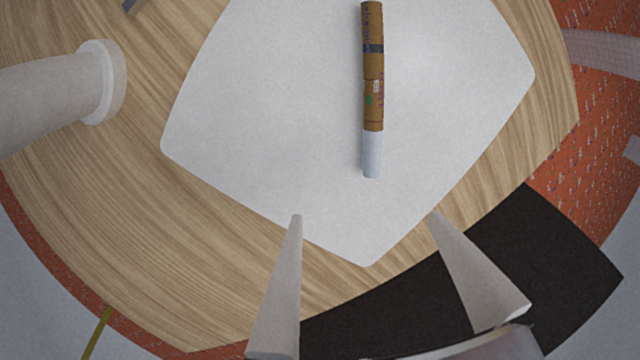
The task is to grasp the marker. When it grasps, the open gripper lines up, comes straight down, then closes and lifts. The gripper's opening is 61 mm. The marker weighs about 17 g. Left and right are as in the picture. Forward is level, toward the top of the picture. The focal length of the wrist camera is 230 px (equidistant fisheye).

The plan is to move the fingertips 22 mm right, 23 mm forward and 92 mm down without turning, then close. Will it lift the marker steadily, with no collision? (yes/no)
yes

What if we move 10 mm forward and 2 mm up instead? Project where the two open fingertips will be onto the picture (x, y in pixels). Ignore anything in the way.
[301, 205] and [434, 203]

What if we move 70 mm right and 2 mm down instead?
[441, 213] and [515, 207]

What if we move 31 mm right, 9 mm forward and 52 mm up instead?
[408, 305] and [540, 268]

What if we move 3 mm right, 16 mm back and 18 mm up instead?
[311, 276] and [438, 266]
